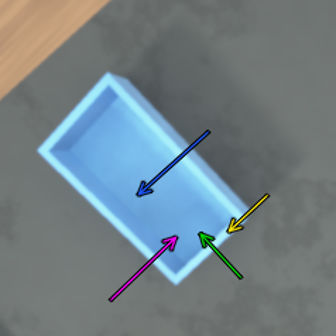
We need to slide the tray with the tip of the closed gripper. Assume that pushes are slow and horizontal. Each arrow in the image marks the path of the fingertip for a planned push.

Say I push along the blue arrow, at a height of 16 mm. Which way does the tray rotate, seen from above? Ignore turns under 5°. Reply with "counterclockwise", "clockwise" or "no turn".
no turn
